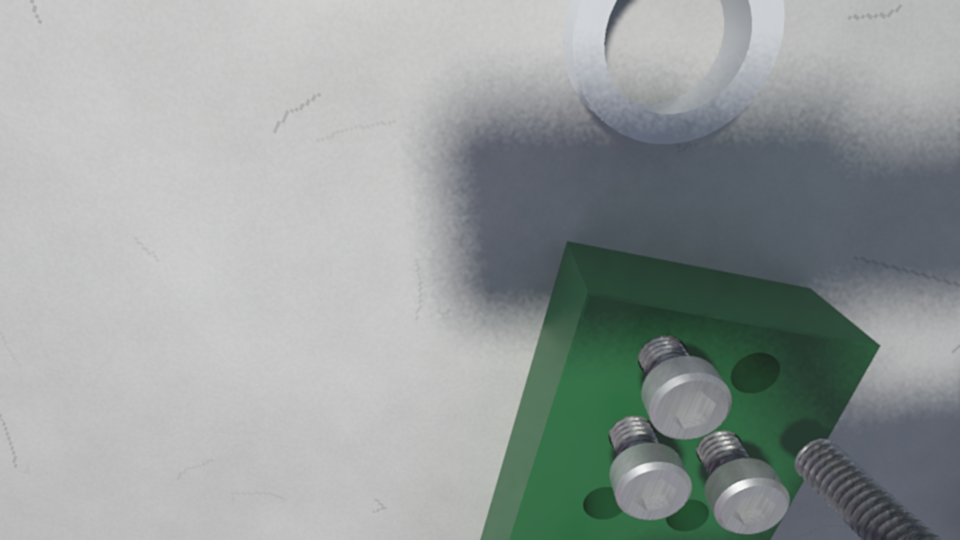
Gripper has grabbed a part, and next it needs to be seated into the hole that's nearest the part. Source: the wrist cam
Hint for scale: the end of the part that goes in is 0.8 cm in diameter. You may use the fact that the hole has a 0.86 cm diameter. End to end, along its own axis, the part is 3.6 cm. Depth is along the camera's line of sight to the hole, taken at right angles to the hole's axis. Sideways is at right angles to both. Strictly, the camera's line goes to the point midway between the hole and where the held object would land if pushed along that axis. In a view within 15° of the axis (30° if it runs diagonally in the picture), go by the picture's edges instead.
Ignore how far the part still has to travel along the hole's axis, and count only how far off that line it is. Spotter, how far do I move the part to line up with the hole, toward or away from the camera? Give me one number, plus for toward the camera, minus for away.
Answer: +11.8 mm
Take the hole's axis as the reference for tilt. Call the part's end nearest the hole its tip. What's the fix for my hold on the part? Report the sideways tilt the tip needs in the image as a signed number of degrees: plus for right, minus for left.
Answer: 7.7°
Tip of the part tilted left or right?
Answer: Left
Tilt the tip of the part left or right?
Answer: Right
